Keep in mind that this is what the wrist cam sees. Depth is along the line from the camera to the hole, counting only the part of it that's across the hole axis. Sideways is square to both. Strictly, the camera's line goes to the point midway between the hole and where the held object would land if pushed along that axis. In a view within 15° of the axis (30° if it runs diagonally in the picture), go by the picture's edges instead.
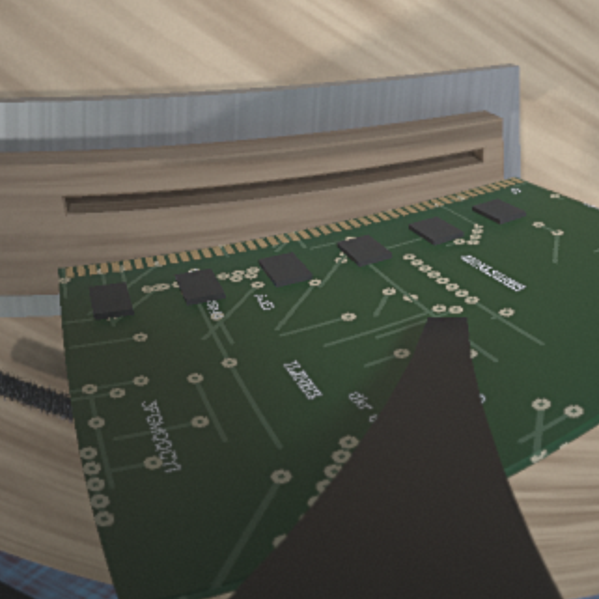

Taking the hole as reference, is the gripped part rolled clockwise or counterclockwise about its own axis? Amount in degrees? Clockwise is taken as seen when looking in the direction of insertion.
0°
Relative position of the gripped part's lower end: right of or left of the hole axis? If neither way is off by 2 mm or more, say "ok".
ok
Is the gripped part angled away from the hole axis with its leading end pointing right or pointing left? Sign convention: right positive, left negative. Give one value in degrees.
-7
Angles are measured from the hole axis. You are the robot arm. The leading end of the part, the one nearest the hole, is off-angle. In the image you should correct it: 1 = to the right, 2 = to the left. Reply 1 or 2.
1
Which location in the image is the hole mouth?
(287, 187)
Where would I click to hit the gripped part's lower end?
(313, 231)
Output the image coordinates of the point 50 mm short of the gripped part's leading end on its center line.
(477, 368)
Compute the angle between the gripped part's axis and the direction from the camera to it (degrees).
31°
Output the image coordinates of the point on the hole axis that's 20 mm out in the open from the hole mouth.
(311, 225)
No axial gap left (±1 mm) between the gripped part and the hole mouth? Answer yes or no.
no
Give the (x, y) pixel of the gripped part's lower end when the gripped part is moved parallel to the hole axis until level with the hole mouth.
(287, 190)
